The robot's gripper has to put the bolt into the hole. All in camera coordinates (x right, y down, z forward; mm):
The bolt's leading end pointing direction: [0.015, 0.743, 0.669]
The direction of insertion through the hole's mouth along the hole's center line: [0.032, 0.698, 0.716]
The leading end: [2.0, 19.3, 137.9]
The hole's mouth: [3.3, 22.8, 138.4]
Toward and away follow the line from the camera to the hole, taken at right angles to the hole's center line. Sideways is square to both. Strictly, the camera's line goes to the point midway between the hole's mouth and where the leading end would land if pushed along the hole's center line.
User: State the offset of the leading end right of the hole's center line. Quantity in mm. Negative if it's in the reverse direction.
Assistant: -1.2
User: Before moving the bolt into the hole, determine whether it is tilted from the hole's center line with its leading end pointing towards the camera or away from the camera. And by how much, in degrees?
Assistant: 4 degrees towards
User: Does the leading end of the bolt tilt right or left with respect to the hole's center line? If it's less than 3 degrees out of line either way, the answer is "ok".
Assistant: ok
